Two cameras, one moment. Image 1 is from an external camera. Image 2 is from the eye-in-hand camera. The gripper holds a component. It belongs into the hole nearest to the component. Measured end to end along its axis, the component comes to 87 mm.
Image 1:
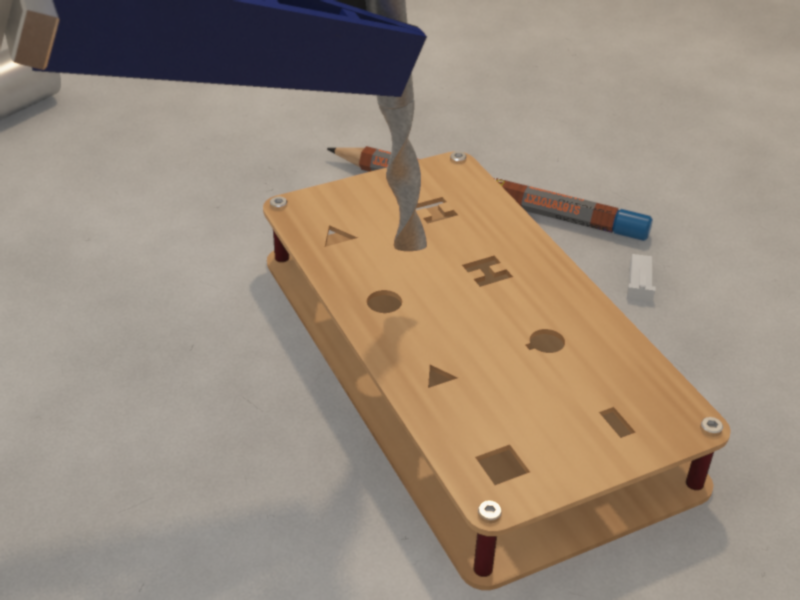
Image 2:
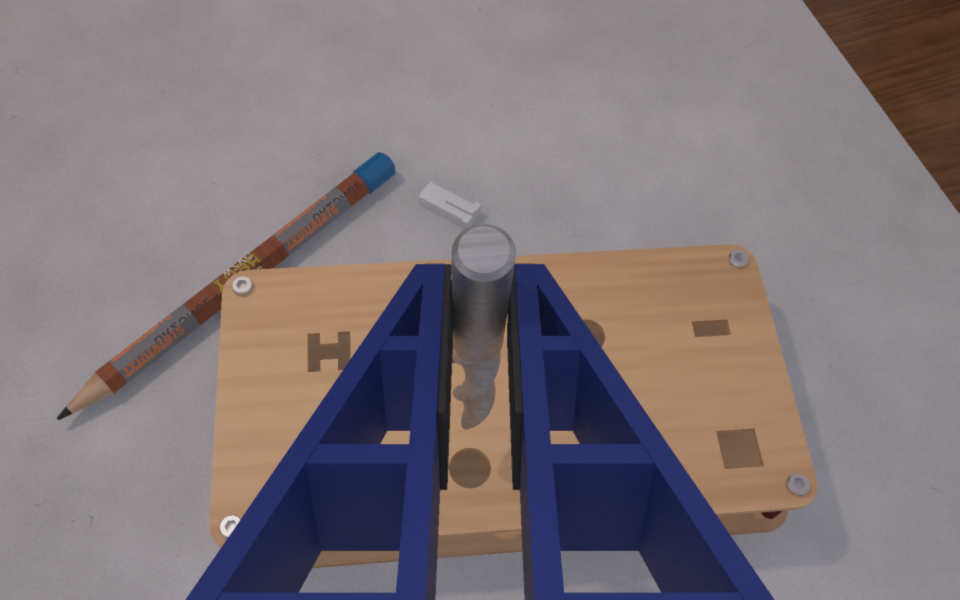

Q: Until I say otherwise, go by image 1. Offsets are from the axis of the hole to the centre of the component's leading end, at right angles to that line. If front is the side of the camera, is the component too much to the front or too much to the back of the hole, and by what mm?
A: Too much to the back, 2.8 mm.
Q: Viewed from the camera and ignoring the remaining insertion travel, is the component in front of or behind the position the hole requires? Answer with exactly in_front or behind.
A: behind
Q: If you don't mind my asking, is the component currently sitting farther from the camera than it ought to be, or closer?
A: farther
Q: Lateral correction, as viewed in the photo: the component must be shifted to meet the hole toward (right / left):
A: Left
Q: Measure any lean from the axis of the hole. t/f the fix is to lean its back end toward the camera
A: false
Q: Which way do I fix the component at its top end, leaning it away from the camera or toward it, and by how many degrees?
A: Away from the camera, 2°
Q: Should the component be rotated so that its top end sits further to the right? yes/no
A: yes
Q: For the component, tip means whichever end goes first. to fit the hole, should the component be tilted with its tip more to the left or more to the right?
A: left
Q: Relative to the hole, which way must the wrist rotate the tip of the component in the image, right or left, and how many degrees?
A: Left, 6 degrees
